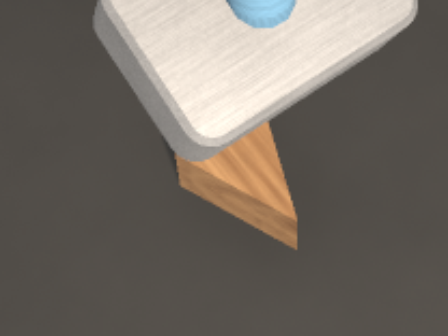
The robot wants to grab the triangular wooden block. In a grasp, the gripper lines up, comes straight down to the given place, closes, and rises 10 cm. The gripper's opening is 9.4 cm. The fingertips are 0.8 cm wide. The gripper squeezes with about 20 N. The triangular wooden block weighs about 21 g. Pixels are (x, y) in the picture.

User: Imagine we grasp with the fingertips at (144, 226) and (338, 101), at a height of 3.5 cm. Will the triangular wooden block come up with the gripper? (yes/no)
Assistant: no
